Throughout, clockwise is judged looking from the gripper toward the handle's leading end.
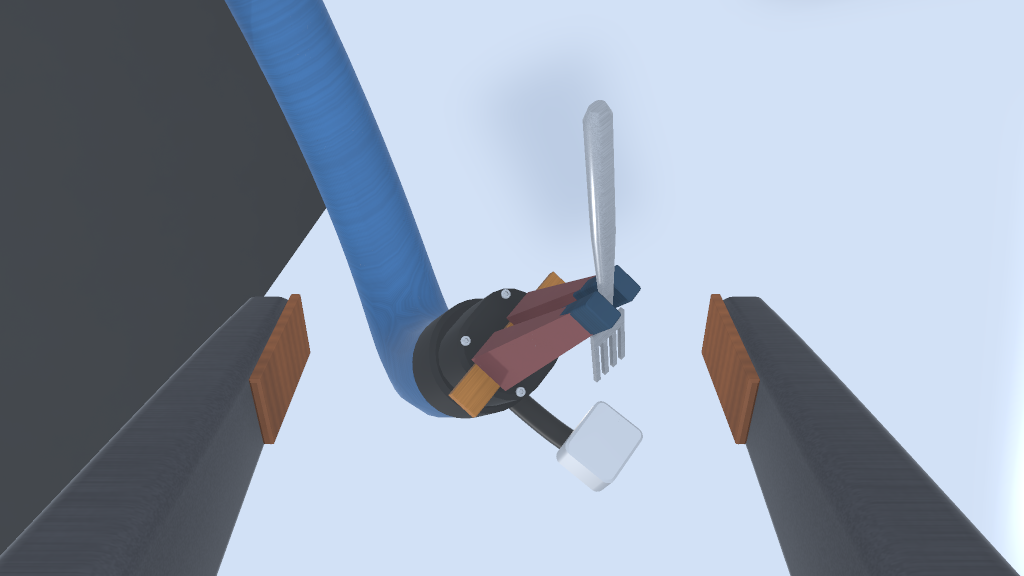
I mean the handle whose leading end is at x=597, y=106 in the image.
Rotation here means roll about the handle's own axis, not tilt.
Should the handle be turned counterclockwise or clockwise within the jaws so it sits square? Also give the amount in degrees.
Clockwise, 10°
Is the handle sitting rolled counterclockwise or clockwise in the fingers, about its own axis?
Counterclockwise
